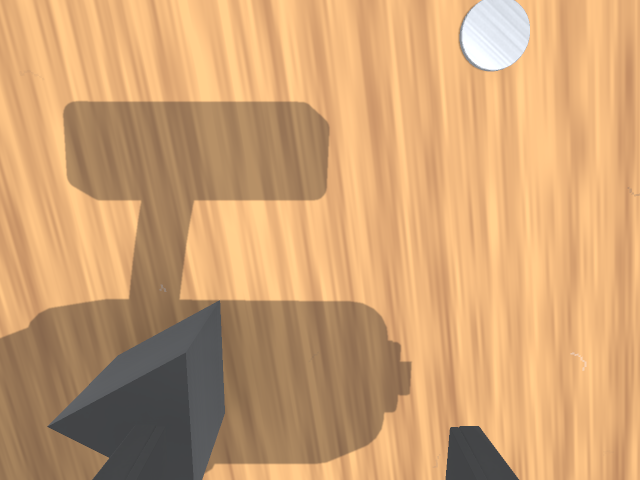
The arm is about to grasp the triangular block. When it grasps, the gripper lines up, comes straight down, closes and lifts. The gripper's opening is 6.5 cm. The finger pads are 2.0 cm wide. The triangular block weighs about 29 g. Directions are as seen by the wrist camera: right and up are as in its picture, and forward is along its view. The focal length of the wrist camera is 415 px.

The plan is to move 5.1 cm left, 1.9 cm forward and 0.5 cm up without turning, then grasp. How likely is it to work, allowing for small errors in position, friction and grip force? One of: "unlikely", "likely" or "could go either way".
likely

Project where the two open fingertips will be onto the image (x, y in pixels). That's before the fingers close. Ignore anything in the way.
[12, 407] and [246, 408]

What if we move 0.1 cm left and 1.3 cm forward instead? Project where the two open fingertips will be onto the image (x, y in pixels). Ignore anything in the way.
[183, 436] and [428, 436]

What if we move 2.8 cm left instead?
[47, 462] and [327, 463]
